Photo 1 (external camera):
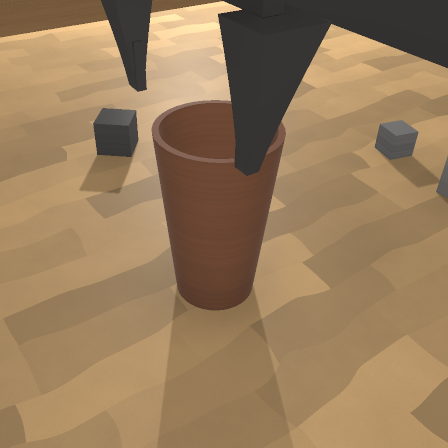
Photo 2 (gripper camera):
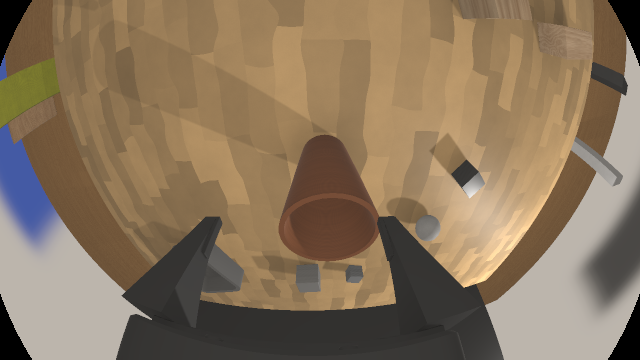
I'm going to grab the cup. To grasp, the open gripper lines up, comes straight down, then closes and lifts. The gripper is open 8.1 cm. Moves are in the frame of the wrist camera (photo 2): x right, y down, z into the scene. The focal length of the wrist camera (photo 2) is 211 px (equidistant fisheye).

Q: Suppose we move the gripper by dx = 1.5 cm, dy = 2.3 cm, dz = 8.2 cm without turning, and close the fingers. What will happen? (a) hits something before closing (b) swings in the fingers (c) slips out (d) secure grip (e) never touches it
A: c

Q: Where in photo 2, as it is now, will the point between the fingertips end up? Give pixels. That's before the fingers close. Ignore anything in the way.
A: (324, 229)
